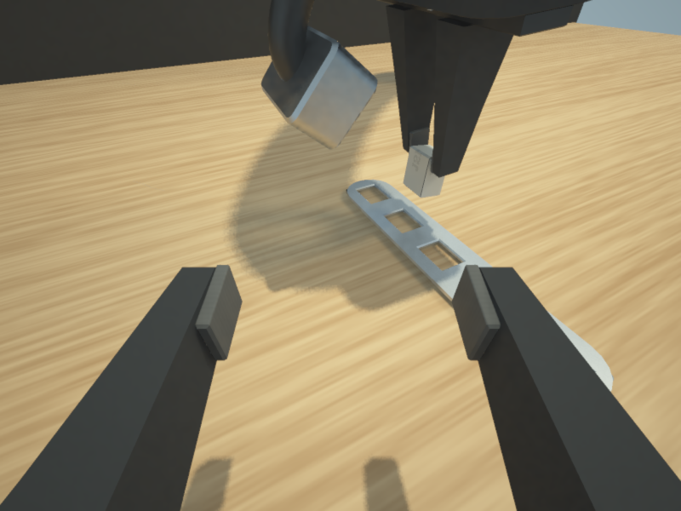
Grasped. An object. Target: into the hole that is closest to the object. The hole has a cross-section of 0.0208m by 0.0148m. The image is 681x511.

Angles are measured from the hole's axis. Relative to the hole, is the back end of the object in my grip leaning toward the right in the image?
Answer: Yes

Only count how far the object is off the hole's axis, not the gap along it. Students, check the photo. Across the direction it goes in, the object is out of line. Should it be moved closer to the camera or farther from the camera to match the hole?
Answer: Closer

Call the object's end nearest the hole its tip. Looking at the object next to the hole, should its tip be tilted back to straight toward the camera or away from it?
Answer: Its tip should be tilted back away from the camera.

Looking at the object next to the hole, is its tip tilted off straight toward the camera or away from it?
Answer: Its tip is tilted off toward the camera.

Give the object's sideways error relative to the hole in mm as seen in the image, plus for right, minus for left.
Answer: +7.9 mm

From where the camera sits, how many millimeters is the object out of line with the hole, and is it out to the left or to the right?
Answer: 7.9 mm, to the right
